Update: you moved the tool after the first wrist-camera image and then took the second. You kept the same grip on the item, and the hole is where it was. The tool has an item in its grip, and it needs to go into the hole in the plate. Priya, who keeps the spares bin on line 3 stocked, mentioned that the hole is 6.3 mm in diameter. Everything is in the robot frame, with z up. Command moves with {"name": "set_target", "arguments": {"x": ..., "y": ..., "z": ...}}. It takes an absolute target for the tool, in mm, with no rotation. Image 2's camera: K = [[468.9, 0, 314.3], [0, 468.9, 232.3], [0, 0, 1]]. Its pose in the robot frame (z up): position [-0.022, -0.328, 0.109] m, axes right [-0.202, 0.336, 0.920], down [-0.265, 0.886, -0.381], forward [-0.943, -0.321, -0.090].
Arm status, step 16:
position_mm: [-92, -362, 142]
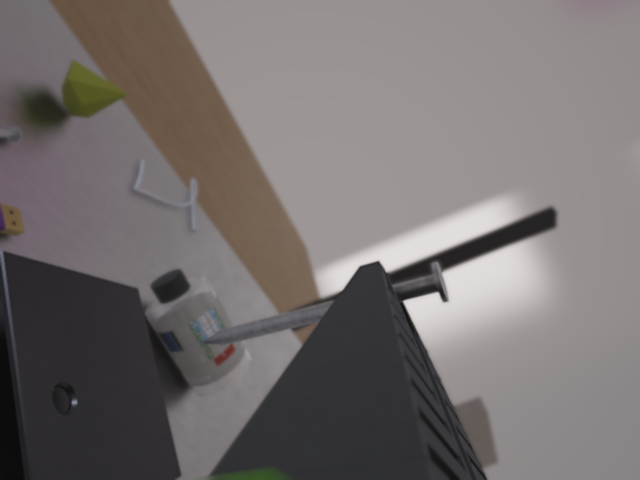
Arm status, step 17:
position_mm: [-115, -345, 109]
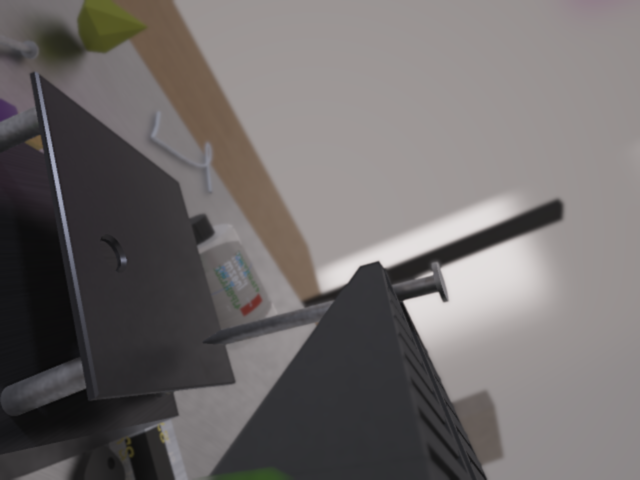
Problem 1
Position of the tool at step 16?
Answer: [-92, -362, 142]
